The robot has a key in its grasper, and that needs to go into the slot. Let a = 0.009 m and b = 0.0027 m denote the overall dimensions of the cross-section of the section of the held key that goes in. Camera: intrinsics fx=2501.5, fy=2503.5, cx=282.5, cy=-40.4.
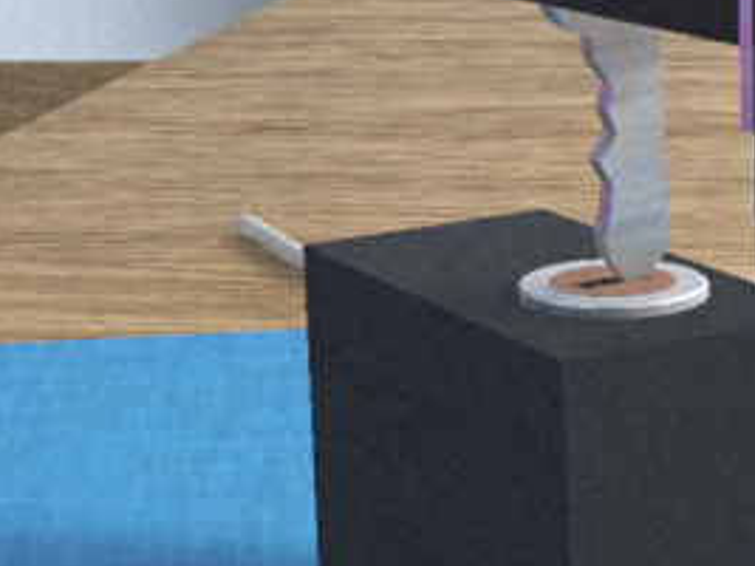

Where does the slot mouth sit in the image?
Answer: (612, 280)

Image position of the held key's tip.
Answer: (630, 277)

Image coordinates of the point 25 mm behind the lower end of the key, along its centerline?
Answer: (620, 65)

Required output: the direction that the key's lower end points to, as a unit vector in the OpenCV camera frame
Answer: [0.07, 0.98, 0.20]

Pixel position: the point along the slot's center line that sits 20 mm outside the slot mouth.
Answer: (606, 112)

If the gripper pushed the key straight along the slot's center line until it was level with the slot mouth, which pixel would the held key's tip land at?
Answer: (631, 295)

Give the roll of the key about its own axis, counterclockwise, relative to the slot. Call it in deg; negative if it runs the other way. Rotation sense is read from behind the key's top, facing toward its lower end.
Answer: 0

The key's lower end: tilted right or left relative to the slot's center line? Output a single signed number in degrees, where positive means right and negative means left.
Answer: 1

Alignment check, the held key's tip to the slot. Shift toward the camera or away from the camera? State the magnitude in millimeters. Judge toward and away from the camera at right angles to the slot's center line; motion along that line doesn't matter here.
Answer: away, 6.9 mm

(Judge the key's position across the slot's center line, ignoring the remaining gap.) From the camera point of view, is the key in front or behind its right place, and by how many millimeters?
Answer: In front, 6.9 mm
